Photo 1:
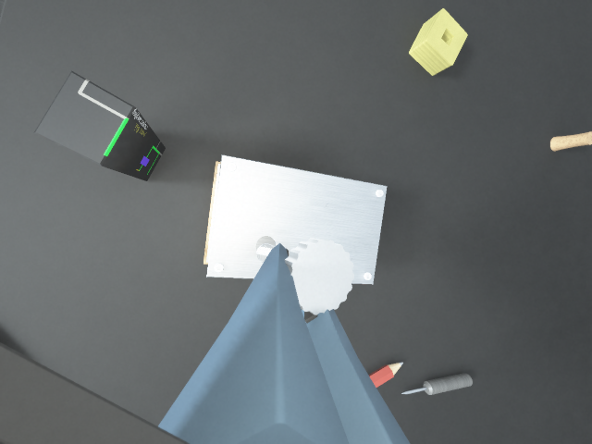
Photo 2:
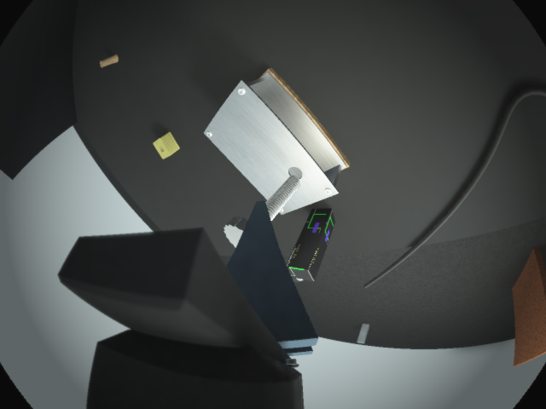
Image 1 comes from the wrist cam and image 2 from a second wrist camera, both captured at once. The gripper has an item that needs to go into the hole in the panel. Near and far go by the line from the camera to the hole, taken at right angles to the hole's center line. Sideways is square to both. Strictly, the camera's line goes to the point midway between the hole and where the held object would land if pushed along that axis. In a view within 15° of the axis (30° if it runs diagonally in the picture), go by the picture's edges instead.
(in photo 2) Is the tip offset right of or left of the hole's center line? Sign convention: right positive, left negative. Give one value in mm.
+2.8

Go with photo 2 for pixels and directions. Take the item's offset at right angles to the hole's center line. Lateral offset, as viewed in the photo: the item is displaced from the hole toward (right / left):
Right

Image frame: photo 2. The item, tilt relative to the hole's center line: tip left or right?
right

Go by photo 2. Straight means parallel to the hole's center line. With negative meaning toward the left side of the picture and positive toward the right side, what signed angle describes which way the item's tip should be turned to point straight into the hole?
-7°

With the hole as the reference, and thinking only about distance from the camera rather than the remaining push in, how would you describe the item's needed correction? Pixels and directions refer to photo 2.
Further from the camera

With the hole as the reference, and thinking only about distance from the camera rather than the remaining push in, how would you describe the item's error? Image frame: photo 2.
Closer to the camera than the target
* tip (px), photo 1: [265, 252]
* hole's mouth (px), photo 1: [266, 245]
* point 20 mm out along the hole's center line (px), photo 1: [274, 252]
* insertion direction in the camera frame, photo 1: [-0.32, -0.07, 0.95]
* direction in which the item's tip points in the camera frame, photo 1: [-0.42, -0.03, 0.91]
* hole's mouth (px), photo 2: [295, 173]
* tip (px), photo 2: [295, 181]
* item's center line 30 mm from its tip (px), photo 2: [271, 208]
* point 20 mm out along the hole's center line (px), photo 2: [284, 190]
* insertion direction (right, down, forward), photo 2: [0.43, -0.66, 0.61]
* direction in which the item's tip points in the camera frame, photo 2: [0.53, -0.60, 0.60]
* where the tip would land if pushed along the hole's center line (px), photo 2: [299, 174]
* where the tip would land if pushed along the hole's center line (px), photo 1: [261, 249]

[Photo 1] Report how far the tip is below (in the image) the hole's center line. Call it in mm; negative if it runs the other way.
+2.1

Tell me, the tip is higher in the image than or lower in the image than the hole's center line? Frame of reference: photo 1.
lower
